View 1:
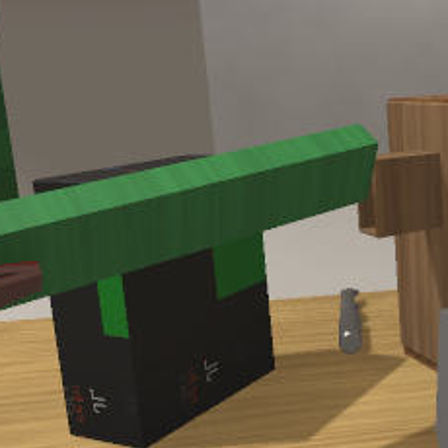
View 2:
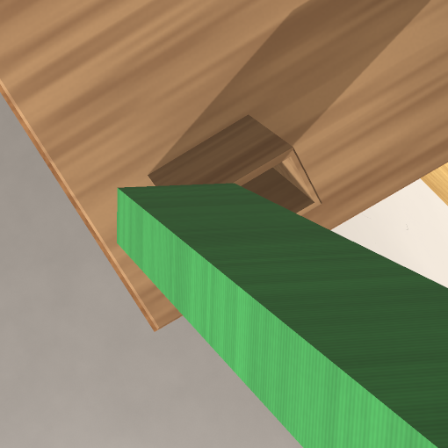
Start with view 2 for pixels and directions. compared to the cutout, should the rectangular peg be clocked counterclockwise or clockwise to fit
counterclockwise
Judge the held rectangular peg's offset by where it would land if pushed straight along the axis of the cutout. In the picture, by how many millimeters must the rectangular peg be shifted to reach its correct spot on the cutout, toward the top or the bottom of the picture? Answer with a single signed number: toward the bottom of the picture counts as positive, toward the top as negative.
+2.0 mm
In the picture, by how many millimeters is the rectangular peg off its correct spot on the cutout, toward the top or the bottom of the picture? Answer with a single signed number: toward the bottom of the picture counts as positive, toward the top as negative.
-2.0 mm
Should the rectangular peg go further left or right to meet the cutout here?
right
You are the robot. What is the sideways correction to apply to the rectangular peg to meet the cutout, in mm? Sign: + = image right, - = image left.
+17.5 mm
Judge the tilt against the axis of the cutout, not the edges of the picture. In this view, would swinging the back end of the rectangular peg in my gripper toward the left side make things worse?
No
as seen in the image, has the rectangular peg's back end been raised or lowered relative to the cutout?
it's been raised.
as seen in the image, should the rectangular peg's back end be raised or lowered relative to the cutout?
it should be lowered.
